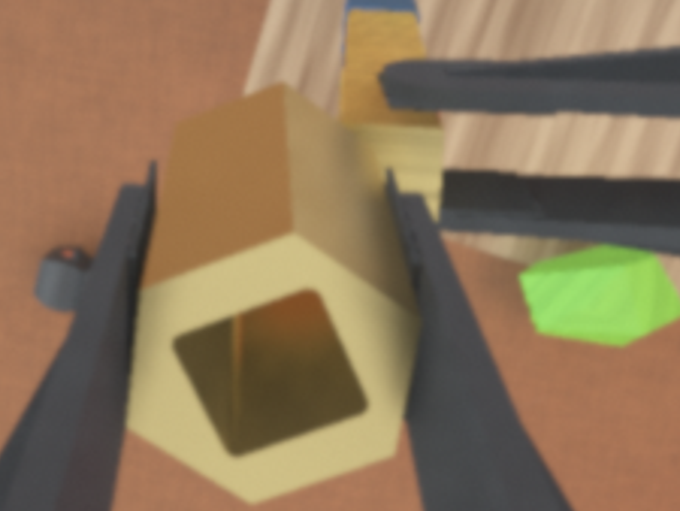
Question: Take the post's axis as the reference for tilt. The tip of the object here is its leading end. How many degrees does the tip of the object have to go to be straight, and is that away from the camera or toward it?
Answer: 3.8°, away from the camera

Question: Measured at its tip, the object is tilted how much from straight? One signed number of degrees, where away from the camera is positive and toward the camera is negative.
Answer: -3.8°

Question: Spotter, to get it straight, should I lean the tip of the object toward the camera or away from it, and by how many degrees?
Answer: Away from the camera, 3.8°

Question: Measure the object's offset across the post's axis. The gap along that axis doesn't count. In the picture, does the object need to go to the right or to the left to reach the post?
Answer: It needs to go to the right.

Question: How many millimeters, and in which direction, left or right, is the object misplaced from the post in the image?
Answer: 13.8 mm, left

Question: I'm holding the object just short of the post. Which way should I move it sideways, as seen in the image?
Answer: Right.

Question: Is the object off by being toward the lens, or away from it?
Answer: Away from the lens, 1.6 mm.

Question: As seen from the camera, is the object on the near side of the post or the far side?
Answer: far

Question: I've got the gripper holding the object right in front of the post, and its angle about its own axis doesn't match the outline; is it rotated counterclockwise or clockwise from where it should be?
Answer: It's rotated 24.6° counterclockwise from where it should be.

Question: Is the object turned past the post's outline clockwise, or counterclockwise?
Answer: counterclockwise

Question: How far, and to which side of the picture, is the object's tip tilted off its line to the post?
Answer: 6.1° to the left

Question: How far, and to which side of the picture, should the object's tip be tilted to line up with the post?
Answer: 6.1° to the right
